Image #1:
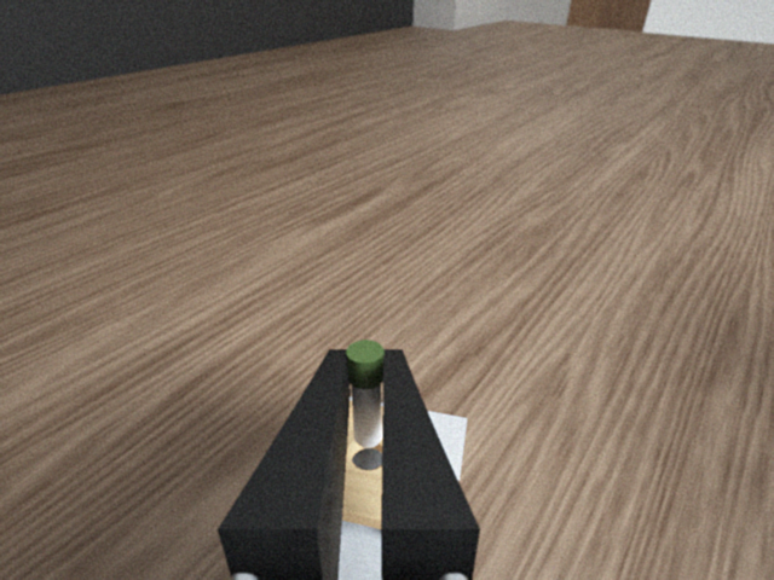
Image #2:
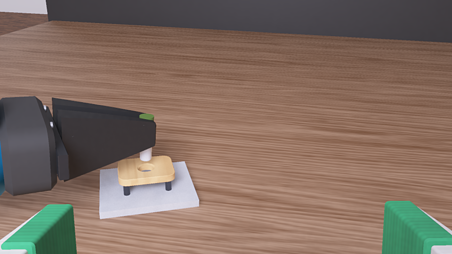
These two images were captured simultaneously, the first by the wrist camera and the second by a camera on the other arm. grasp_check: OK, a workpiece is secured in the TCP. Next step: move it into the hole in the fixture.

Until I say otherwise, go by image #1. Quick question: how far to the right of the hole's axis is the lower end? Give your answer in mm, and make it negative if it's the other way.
0.0

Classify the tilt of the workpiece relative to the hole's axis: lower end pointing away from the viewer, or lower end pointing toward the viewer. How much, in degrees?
5 degrees toward

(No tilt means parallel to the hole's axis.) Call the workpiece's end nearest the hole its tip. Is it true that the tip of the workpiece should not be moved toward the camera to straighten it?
Yes
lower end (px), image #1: (367, 438)
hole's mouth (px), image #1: (368, 452)
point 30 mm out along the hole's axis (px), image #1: (366, 390)
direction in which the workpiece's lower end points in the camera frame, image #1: [0.00, 0.86, 0.51]
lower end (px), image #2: (145, 158)
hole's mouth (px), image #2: (146, 167)
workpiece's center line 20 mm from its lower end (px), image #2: (146, 135)
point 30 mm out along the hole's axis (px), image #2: (144, 132)
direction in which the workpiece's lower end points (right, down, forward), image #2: [-0.09, 0.93, 0.35]
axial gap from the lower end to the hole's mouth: 7.6 mm
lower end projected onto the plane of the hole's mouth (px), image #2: (146, 167)
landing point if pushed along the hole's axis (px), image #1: (368, 452)
